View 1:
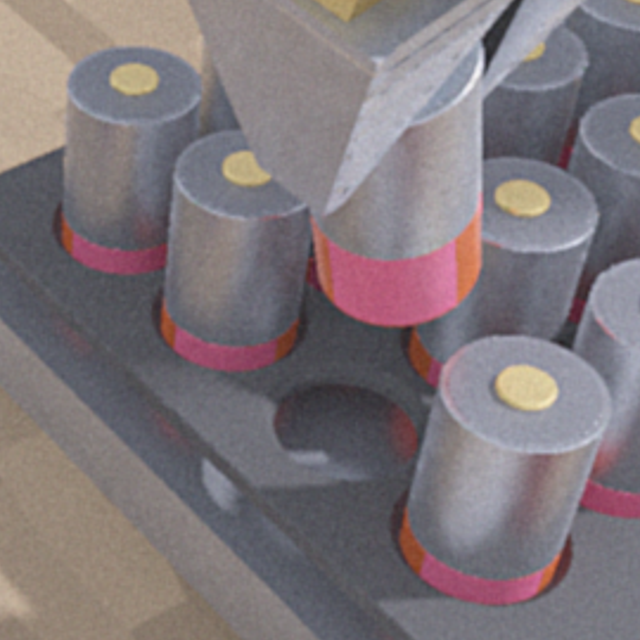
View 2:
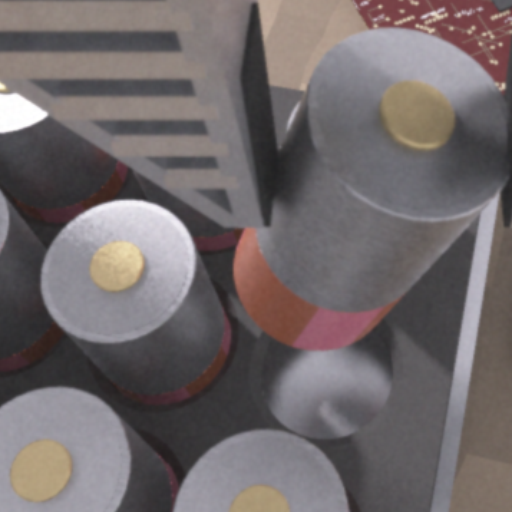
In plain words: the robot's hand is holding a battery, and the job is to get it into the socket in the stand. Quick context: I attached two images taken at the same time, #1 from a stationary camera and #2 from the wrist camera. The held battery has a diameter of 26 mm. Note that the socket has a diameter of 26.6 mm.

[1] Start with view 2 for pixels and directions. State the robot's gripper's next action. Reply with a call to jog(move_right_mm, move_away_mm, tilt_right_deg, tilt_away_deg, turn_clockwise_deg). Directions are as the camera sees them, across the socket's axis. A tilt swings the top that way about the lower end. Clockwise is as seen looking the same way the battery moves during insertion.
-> jog(-1.0, -3.4, -17, 4, 0)
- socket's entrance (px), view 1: (347, 419)
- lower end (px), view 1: (398, 262)
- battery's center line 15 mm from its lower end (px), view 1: (394, 206)
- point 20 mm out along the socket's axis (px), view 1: (363, 339)
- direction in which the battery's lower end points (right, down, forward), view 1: [0.26, 0.50, 0.82]
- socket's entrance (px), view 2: (326, 368)
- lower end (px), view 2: (313, 273)
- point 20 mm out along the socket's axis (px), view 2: (319, 335)
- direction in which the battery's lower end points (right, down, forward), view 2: [-0.30, 0.46, 0.84]
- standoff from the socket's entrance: 40.2 mm
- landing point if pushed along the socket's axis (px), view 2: (327, 351)
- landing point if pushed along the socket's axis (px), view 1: (362, 429)
